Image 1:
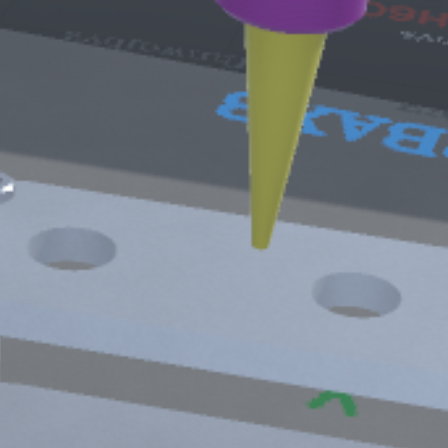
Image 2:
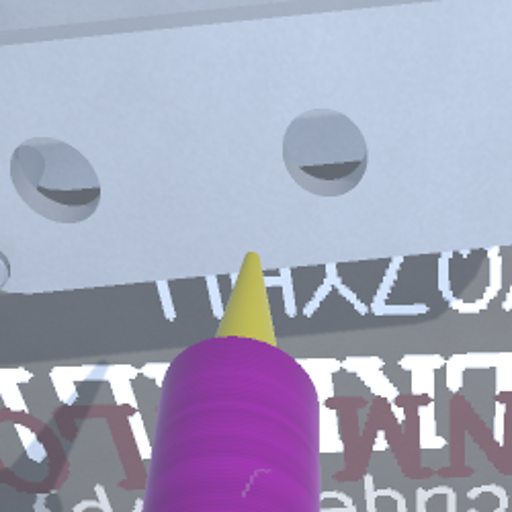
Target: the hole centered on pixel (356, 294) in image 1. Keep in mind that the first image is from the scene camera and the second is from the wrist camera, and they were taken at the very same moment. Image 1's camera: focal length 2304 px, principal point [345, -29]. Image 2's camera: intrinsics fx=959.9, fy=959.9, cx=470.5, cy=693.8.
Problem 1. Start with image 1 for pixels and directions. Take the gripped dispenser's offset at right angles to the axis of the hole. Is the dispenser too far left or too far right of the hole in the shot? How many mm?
Left, 13.1 mm

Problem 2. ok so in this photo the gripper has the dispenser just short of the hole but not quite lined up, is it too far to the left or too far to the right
too far to the left

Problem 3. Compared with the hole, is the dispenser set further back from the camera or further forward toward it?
Further forward

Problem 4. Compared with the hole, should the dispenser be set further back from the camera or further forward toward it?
Further back
